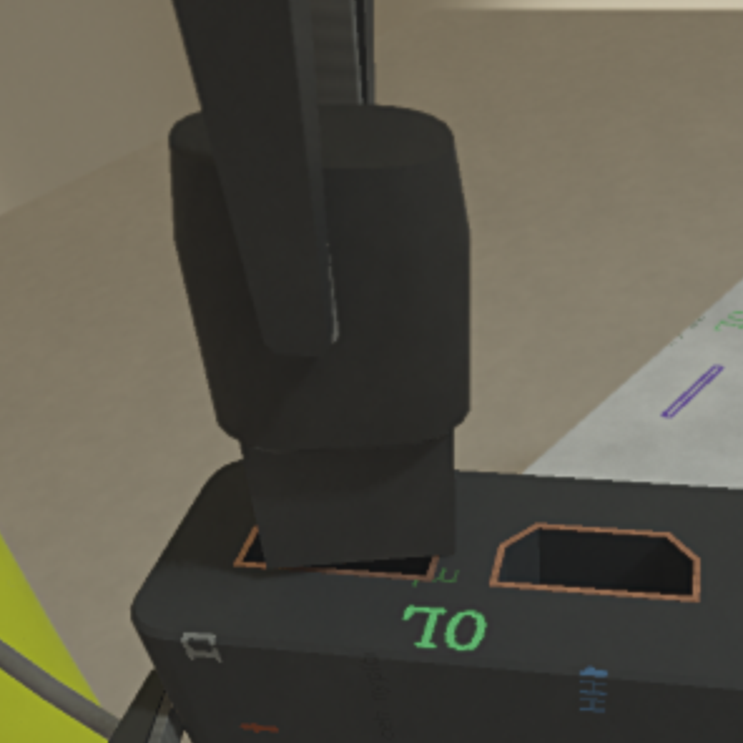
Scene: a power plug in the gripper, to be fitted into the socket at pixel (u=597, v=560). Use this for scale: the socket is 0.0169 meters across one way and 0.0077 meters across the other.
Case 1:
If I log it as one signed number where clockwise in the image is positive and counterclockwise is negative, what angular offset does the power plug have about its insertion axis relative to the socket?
-18.7°
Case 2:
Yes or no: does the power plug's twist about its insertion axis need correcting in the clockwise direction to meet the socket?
Yes
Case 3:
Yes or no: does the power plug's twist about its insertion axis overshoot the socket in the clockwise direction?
No
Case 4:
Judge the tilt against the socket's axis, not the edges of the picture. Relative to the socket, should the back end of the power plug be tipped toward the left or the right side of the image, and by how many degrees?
Toward the left side, 4.4 degrees
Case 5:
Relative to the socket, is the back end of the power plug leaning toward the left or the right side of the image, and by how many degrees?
Toward the right side, 4.4 degrees
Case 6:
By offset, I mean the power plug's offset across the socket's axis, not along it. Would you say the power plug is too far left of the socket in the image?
Yes
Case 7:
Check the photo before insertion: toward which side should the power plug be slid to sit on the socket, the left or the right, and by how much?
The right, 20.9 mm
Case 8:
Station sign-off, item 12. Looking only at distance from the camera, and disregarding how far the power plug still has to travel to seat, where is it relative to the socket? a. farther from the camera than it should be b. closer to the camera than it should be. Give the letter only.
a
